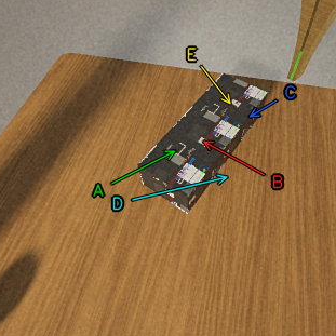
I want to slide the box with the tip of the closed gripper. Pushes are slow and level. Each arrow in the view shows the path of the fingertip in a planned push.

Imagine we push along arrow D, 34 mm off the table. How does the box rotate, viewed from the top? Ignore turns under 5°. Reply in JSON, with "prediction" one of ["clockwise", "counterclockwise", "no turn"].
{"prediction": "counterclockwise"}
